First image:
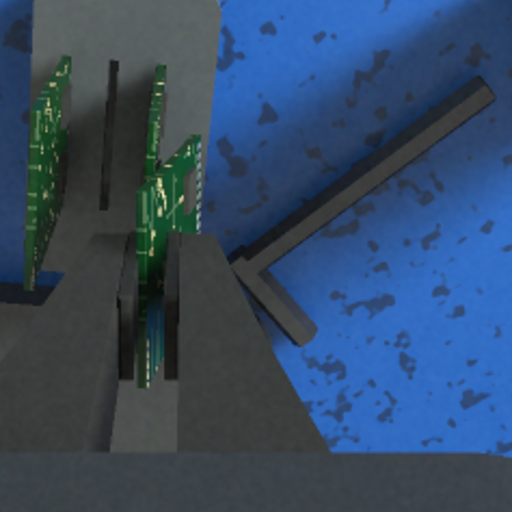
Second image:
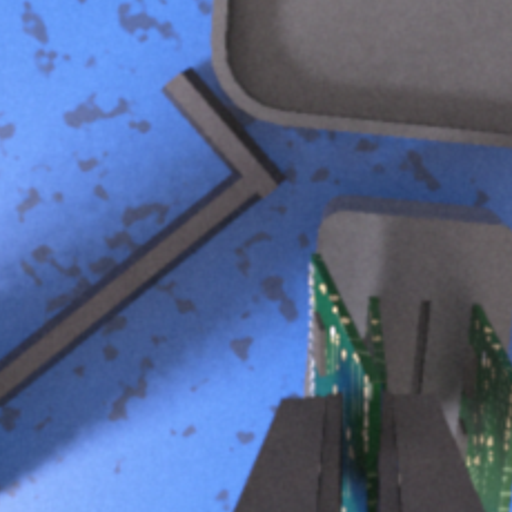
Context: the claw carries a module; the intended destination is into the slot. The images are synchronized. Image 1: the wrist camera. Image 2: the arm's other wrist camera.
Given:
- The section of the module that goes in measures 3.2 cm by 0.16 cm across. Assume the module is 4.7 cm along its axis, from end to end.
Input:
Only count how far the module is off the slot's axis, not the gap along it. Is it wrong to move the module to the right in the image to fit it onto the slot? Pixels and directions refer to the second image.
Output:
No
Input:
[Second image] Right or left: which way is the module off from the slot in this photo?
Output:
It's off to the left.
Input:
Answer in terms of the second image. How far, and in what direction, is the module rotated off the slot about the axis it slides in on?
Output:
5 degrees counterclockwise
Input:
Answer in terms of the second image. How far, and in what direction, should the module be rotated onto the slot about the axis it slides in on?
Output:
5 degrees clockwise
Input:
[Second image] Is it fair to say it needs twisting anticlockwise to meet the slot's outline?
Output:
No
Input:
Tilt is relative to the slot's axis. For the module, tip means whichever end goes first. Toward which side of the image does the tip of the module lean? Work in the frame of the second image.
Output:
Left
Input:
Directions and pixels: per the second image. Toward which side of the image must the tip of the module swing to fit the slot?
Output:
Right
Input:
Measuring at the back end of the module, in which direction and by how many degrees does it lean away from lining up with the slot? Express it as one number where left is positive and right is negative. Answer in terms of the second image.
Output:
-10°
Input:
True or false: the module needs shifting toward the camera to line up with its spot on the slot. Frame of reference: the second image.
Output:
False
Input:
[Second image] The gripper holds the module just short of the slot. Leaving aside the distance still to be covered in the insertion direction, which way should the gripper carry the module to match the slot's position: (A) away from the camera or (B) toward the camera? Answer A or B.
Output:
A
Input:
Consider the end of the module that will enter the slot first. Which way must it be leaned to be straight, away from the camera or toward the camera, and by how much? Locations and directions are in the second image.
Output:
Away from the camera, 6°
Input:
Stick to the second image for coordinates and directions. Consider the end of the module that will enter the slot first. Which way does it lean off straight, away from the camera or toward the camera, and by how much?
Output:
Toward the camera, 6°
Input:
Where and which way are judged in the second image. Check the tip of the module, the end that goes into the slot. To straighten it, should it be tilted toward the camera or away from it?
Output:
Away from it
